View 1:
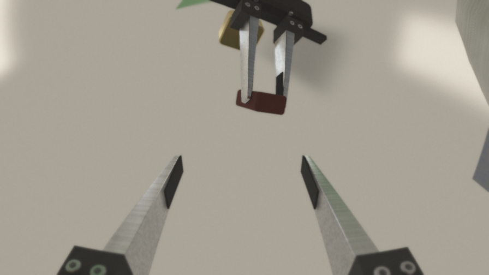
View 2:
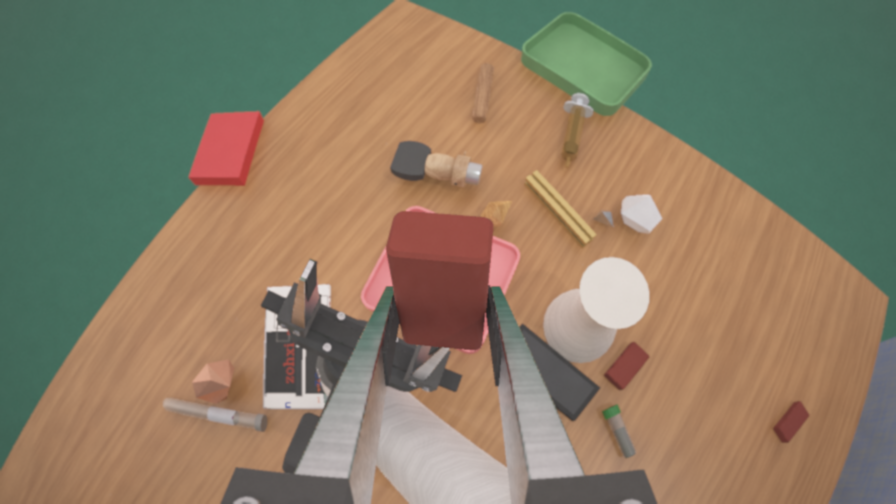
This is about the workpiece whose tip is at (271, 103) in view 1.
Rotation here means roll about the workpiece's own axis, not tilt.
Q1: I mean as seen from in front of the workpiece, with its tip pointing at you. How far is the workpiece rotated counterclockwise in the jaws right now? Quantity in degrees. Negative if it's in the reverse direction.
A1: 7
